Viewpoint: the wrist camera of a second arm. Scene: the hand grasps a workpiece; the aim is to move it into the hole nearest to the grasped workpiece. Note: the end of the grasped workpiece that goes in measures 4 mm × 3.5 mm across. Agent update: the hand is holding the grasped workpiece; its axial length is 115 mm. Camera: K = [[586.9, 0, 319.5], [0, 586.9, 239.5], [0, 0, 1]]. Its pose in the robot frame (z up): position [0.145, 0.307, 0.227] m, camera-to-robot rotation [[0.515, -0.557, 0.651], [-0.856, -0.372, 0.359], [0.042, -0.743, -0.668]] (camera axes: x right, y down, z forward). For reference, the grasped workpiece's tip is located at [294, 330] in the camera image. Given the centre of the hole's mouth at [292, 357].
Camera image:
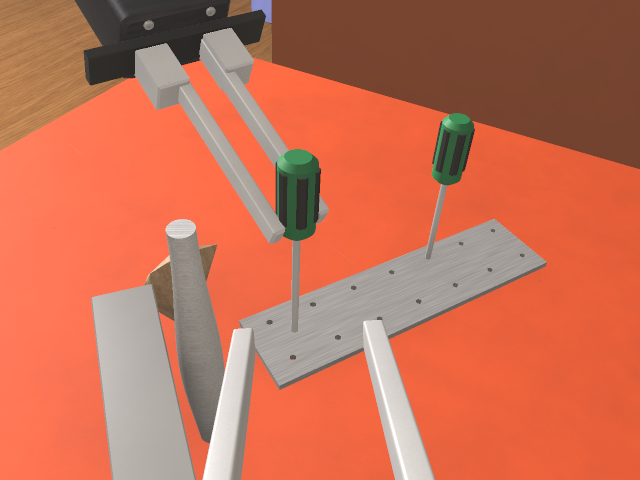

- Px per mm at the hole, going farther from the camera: 1.4
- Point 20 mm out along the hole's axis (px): [293, 335]
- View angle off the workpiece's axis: 40 deg
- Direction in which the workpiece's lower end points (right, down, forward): [-0.04, 0.75, 0.66]
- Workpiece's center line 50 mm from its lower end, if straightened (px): [295, 266]
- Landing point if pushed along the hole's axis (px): [294, 354]
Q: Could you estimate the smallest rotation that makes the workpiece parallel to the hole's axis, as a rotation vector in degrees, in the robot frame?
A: [0, -1, 0]
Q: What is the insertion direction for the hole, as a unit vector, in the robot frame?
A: [0.00, 0.00, -1.00]
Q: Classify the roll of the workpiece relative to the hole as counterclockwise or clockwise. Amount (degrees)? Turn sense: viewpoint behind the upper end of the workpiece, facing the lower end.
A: Can't tell exactly from this view: somewhere between 8 deg clockwise and 34 deg counterclockwise. I'd look again from closer, or from another side.
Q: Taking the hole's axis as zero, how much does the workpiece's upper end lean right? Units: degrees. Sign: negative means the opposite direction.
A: 0
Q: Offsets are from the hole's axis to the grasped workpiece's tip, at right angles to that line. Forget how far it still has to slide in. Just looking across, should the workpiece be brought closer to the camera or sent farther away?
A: closer
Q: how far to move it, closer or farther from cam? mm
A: closer, 1.9 mm
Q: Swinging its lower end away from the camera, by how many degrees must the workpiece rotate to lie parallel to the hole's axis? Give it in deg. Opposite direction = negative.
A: 1
